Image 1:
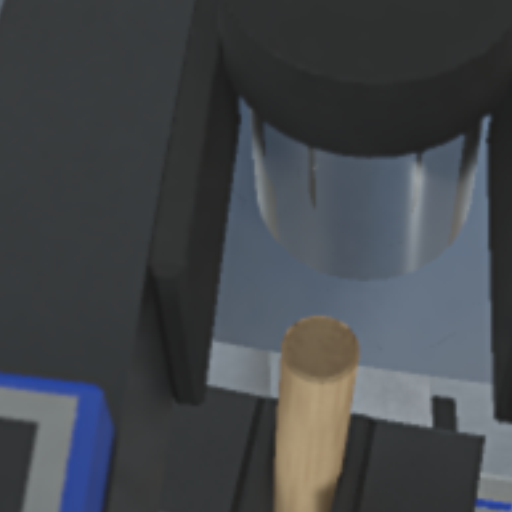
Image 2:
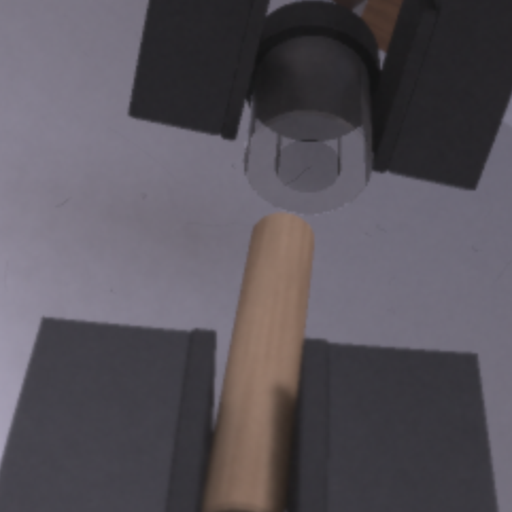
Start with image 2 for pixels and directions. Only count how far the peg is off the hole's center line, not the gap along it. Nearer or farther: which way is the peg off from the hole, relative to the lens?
Nearer
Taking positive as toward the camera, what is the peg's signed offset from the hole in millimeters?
+5 mm
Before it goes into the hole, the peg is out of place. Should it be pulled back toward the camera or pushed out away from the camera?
Pushed out
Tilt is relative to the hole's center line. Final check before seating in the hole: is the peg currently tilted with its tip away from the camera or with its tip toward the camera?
It is tilted with its tip 4.0° away from the camera.
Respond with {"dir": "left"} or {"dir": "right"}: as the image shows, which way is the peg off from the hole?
{"dir": "left"}
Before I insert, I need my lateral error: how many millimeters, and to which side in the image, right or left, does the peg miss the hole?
2 mm, left
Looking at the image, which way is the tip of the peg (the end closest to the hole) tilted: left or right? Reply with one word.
right
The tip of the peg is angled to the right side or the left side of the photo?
It is angled to the right side.
